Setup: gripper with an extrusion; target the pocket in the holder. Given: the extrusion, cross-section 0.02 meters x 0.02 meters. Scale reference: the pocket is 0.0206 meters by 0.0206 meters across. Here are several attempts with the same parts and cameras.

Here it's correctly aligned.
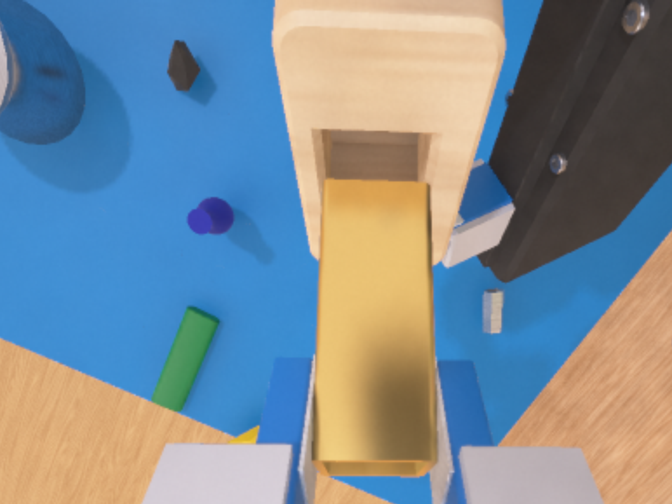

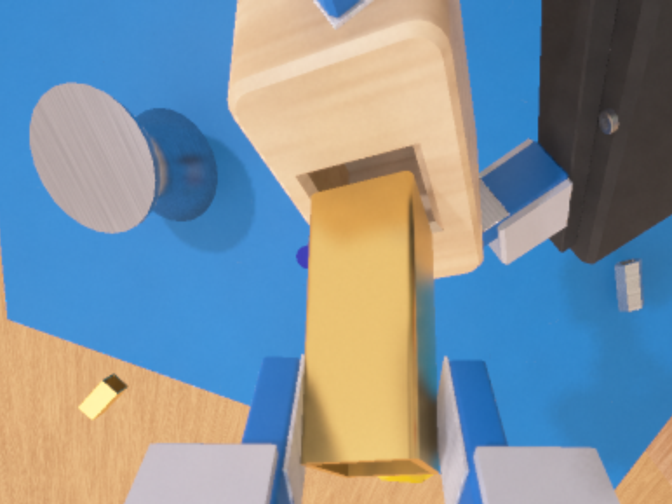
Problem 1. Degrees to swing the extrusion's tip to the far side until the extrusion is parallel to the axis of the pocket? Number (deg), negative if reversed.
0.1
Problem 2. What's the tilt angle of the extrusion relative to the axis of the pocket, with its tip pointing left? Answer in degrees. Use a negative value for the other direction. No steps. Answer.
0.2
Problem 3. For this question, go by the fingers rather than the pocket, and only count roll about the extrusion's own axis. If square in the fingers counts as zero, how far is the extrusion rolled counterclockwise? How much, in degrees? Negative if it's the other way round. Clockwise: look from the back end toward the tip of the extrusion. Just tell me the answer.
19.9
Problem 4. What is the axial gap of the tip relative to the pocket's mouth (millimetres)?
3 mm
